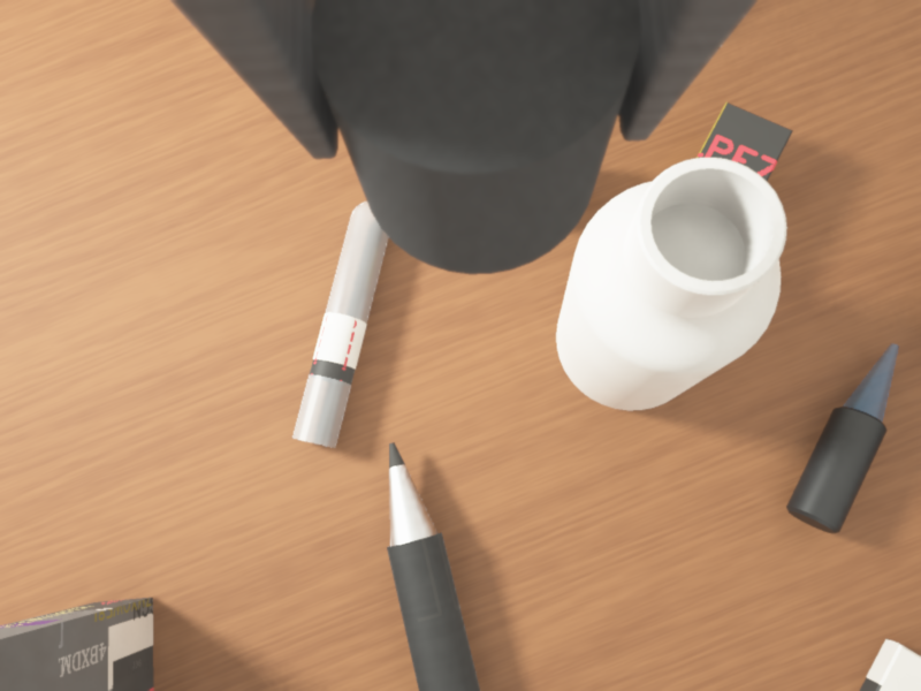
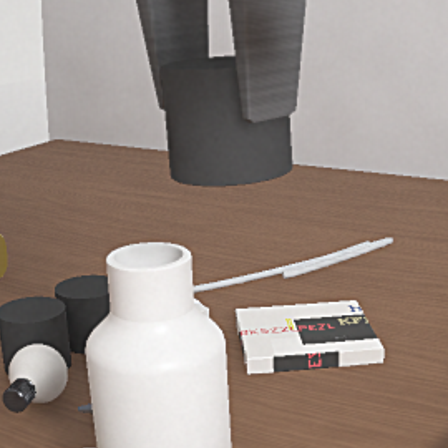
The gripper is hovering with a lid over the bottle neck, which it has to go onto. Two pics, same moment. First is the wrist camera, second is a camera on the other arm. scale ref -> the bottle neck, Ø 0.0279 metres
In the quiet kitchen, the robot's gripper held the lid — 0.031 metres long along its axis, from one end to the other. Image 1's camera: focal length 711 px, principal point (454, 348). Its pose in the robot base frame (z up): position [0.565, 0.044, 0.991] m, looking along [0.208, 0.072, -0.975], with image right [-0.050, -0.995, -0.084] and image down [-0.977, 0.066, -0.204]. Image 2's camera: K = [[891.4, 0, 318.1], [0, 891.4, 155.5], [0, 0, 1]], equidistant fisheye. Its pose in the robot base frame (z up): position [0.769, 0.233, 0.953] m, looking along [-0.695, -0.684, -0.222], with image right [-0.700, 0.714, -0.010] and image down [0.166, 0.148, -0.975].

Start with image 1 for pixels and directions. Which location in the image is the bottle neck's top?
(711, 223)

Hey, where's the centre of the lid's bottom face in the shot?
(478, 163)

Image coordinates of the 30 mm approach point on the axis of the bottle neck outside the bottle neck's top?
(765, 148)

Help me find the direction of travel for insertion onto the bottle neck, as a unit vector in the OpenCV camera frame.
[0.08, 0.20, 0.98]

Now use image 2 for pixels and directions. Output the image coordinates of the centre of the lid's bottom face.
(231, 171)

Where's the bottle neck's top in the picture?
(148, 255)

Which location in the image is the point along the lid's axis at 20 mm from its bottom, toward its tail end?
(226, 101)

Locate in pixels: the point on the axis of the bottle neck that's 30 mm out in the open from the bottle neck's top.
(142, 165)

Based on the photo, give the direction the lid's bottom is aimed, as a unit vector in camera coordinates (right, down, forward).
[0.05, 0.98, 0.21]

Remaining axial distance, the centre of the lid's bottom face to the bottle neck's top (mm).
35.0 mm

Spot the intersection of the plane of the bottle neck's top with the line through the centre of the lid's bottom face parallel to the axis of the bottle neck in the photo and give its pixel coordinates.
(236, 288)

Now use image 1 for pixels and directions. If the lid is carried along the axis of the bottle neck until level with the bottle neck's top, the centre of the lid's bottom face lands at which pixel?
(487, 245)

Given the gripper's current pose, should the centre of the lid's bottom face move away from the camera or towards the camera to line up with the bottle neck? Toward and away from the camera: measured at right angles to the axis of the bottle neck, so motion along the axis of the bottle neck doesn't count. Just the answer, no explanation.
Away

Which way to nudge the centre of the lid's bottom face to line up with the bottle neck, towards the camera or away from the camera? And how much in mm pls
16.7 mm away

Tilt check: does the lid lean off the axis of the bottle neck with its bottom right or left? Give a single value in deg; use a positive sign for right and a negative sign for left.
-2

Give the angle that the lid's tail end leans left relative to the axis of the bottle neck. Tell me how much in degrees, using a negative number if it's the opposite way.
-2

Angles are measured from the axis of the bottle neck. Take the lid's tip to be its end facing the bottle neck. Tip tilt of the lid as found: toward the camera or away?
As found, the tip is tilted 2° toward the camera.

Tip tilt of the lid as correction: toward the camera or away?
As correction, the tip should be tilted 2° away from the camera.
